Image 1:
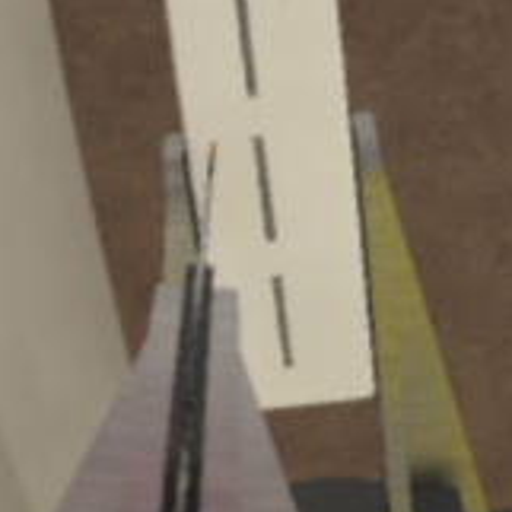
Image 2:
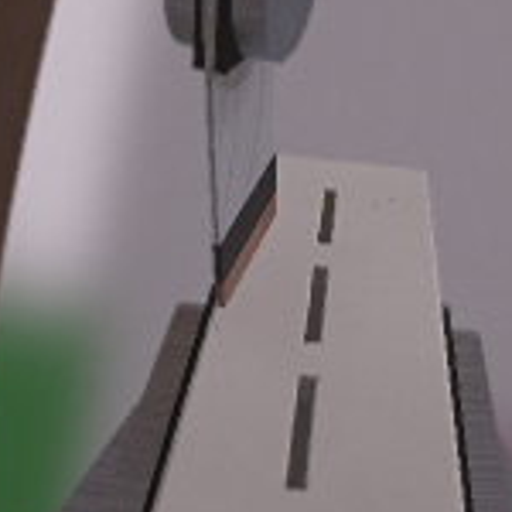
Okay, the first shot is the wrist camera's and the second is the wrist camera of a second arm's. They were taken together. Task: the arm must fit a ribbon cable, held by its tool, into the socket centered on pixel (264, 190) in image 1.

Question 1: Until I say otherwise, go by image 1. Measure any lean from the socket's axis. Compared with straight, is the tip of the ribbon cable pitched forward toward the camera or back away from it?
The tip is pitched forward toward the camera.
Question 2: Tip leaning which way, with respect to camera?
Toward the camera.
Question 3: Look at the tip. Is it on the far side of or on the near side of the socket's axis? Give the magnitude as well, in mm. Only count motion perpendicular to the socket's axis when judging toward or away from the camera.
1.3 mm to the near side
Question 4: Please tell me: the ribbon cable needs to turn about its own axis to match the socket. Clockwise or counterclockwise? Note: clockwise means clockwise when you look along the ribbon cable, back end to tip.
counterclockwise
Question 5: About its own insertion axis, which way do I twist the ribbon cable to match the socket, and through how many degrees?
Counterclockwise, through 13 degrees.
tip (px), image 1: (209, 187)
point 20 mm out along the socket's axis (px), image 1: (264, 237)
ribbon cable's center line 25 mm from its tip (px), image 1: (199, 285)
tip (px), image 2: (248, 257)
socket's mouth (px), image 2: (316, 300)
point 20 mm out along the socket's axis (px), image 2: (330, 154)
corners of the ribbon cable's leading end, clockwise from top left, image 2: (269, 211), (277, 212), (224, 308), (216, 306)
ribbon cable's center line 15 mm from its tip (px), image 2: (245, 163)
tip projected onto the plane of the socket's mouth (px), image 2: (246, 281)
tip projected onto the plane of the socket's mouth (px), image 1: (210, 180)
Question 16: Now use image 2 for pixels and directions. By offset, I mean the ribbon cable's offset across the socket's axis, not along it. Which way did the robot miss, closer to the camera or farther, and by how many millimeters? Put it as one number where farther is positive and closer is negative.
+3.6 mm
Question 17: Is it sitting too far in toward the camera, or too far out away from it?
Too far out away from it
